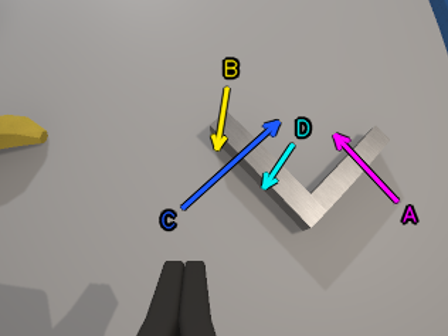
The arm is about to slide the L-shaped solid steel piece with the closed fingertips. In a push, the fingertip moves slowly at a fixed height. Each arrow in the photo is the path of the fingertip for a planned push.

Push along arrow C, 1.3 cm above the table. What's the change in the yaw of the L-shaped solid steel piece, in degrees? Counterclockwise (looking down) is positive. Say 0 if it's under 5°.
-35
